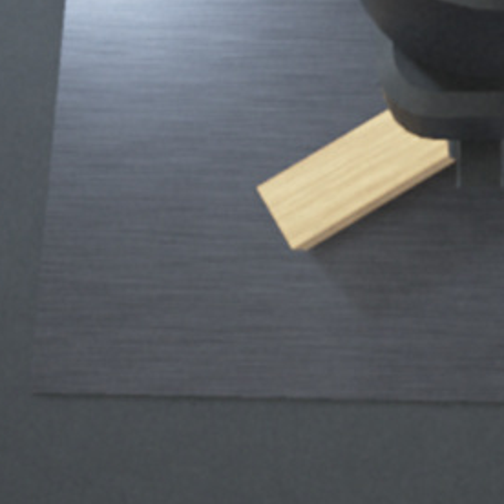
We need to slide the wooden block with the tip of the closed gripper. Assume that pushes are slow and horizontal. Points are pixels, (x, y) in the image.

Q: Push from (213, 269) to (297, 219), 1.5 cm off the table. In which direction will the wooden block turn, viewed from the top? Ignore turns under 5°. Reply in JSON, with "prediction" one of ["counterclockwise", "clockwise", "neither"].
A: {"prediction": "neither"}
